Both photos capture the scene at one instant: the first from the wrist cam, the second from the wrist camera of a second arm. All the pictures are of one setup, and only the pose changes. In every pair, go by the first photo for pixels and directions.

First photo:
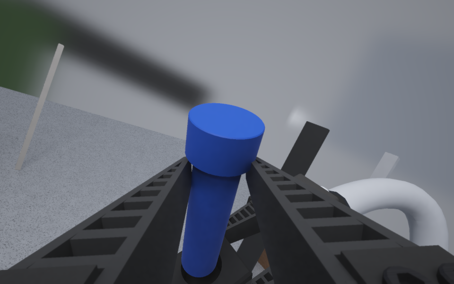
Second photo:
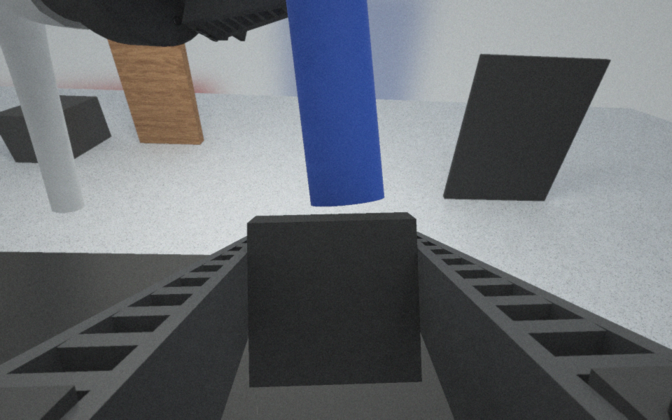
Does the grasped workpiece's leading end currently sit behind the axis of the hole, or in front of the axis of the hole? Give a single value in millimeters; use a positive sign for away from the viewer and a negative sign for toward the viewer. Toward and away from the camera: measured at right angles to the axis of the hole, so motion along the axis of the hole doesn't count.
+2.5
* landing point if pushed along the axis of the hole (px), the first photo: (199, 261)

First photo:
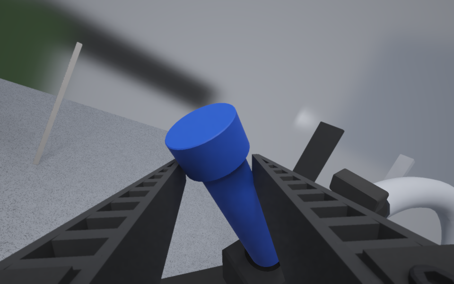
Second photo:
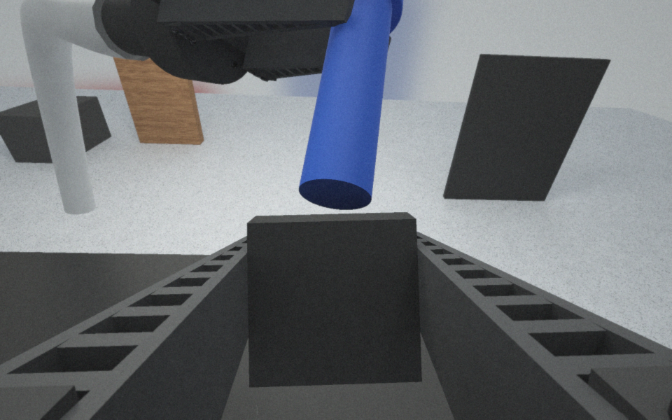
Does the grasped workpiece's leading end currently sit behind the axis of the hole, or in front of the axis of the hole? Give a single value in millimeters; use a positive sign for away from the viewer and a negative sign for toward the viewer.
-1.7
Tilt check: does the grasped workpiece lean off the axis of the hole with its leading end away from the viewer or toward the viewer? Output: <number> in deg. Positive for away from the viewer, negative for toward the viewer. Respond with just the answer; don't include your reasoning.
+9
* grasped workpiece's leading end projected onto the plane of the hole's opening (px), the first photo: (265, 253)

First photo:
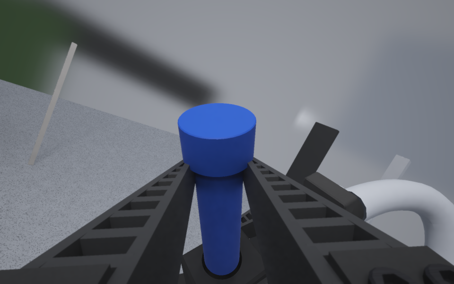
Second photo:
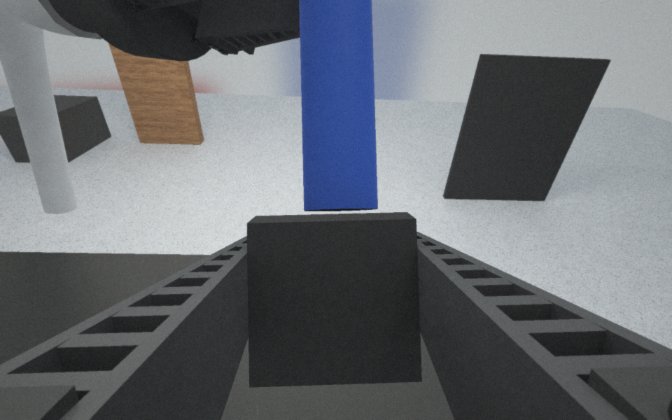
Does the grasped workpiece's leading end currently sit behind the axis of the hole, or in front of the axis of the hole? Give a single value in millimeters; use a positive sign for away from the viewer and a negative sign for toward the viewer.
0.0
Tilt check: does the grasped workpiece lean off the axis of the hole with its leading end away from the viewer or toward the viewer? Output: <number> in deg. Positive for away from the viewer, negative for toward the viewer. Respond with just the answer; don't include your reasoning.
0
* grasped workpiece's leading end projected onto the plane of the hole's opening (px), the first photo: (221, 257)

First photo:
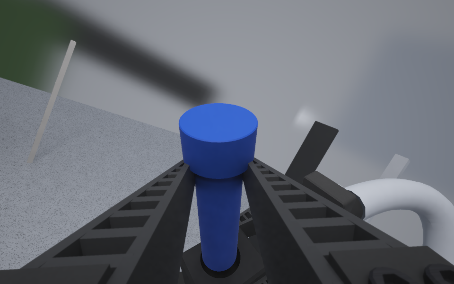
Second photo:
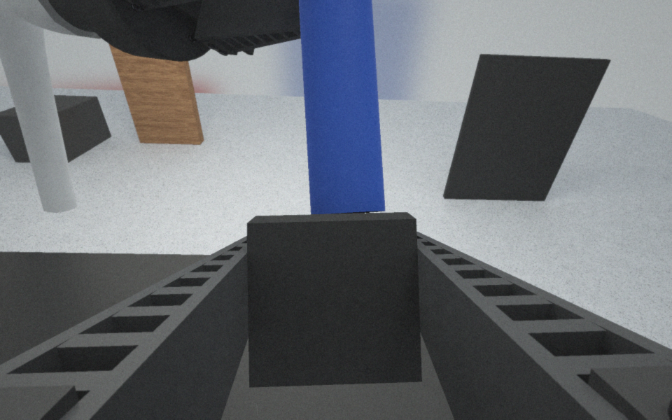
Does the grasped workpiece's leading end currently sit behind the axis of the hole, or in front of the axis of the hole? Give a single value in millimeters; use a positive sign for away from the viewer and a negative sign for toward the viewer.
+2.7
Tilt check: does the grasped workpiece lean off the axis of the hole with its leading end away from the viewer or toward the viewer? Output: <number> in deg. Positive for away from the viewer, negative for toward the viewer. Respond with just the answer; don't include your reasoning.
+2
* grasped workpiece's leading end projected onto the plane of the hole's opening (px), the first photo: (219, 253)

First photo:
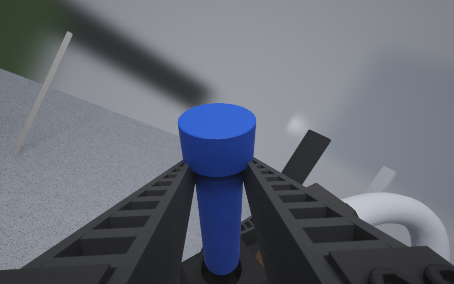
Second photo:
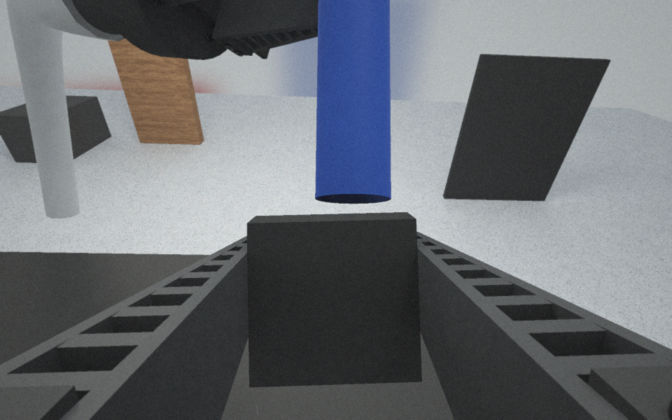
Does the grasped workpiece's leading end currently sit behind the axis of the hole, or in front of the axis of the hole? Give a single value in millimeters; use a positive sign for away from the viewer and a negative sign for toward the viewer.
+5.5
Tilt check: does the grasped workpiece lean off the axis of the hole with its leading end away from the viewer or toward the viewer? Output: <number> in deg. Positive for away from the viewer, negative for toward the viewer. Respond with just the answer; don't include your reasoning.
+1
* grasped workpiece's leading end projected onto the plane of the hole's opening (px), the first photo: (221, 260)

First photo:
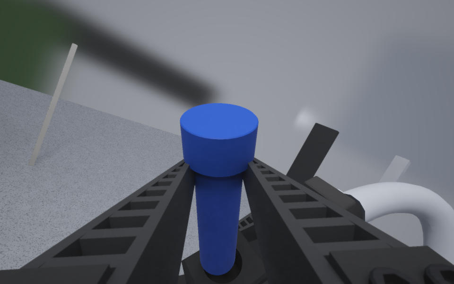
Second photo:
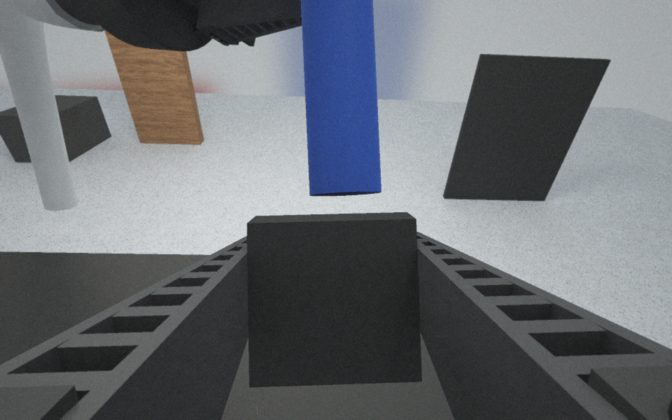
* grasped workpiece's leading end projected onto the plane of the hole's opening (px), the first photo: (217, 262)
